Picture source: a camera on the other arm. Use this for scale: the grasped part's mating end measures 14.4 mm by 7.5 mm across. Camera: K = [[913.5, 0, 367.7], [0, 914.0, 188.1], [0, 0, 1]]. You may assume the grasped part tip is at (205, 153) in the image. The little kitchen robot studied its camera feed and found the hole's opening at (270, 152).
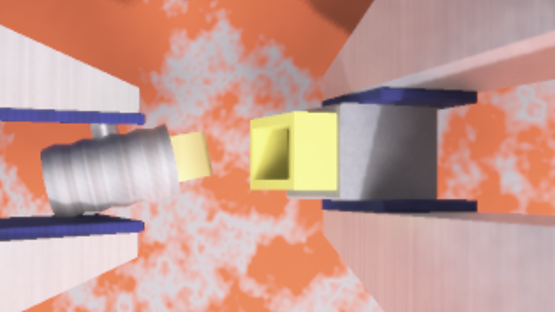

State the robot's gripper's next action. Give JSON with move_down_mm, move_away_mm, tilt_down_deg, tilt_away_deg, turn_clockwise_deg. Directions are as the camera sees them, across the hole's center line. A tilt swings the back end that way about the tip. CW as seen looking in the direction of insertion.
{"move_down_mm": -0.3, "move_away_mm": -22.1, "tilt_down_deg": -12, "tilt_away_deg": -12, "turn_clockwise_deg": 1}
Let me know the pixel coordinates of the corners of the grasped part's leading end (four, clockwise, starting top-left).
(197, 135), (204, 131), (213, 173), (205, 174)
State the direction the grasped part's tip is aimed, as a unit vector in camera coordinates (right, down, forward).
[0.95, -0.20, 0.25]
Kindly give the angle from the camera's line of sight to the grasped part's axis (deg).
84.8
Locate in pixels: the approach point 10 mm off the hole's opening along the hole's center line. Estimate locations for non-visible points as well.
(208, 151)
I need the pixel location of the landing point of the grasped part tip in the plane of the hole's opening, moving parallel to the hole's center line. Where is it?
(223, 154)
